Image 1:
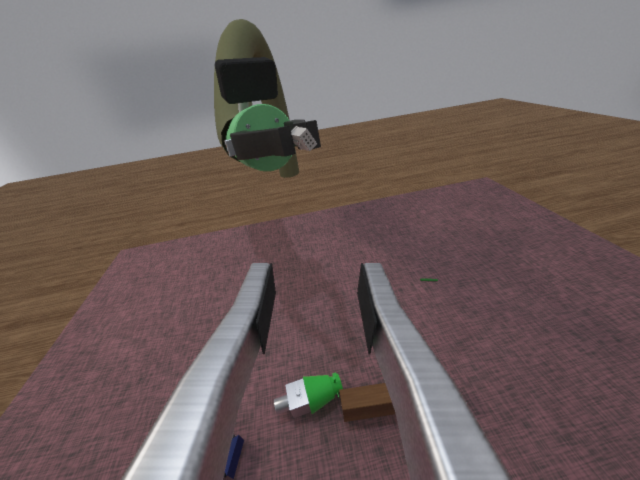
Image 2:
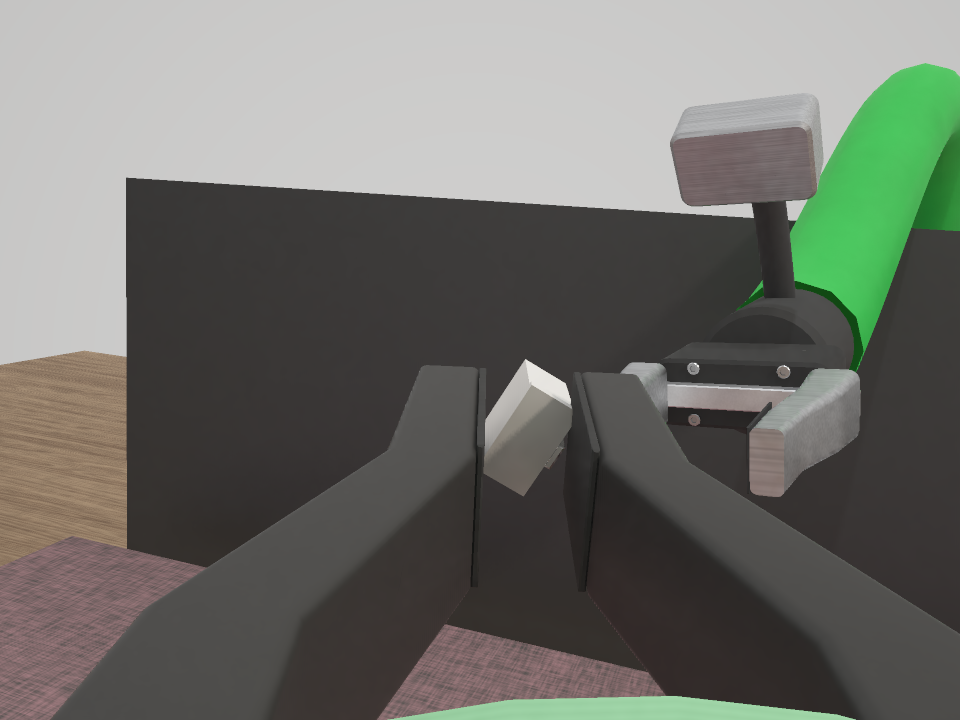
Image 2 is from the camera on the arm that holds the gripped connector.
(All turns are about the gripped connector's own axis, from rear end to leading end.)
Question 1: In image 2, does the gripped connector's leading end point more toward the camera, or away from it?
away
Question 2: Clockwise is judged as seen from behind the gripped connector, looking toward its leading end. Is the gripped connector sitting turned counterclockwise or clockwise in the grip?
clockwise
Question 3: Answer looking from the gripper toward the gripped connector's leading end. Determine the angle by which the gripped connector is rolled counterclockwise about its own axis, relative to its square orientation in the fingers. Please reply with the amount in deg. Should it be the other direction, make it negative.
-29
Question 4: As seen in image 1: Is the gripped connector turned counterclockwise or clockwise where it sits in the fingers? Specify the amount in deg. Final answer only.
counterclockwise, 29°
